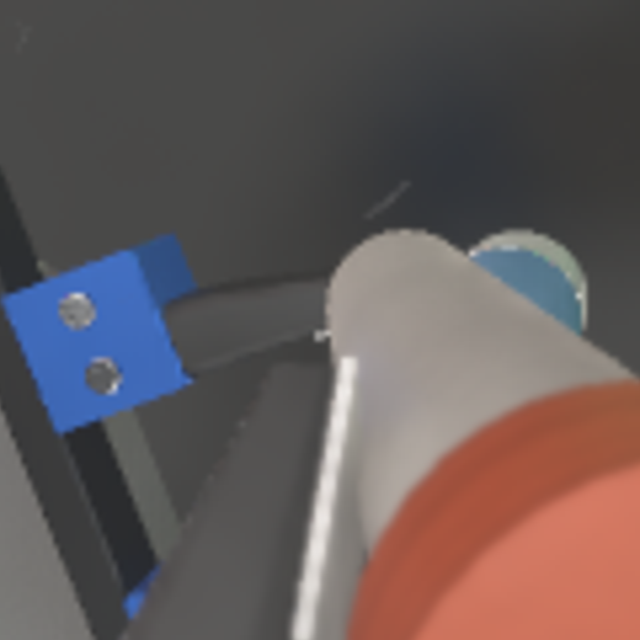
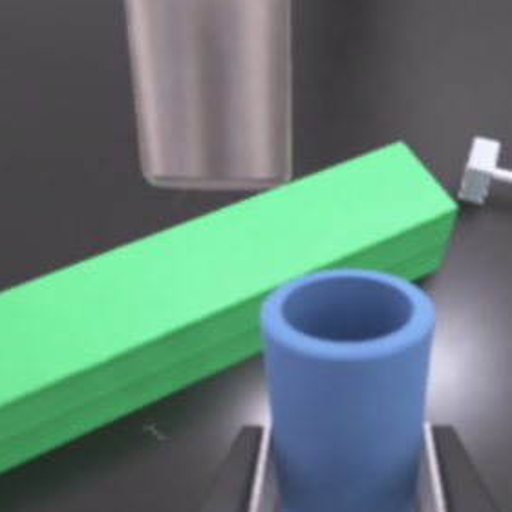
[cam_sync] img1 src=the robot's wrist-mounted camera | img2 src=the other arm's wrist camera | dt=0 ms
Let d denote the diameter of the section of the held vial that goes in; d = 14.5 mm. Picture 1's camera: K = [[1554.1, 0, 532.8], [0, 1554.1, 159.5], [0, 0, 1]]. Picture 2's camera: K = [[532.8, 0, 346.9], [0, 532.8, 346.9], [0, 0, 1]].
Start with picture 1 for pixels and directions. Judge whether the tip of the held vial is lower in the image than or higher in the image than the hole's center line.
higher

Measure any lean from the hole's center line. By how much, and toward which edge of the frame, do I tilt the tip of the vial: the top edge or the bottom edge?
3.2° toward the top edge

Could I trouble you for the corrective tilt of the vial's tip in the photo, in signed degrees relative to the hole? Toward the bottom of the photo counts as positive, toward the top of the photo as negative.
-3.2°

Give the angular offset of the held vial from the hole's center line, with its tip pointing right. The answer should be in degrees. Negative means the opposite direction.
-13.3

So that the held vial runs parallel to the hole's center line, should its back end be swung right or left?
left
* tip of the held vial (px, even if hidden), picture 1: [404, 307]
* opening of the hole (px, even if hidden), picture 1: [461, 406]
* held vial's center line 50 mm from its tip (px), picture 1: [460, 396]
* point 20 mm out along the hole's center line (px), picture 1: [434, 457]
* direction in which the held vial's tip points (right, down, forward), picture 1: [-0.15, -0.02, 0.99]
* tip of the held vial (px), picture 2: [219, 184]
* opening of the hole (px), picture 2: [347, 306]
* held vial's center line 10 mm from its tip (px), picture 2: [214, 74]
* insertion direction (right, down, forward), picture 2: [0.00, 0.83, 0.56]
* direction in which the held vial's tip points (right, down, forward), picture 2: [-0.03, 0.93, 0.35]
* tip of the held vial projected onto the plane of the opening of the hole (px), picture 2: [235, 301]
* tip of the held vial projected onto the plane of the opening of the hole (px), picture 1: [425, 284]

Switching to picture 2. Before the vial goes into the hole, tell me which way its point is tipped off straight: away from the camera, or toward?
Toward

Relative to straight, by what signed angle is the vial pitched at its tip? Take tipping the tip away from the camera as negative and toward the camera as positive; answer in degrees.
+13.3°

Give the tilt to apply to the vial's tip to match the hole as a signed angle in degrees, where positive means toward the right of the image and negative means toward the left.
+3.3°

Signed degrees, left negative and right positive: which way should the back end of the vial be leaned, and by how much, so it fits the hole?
-3.3°
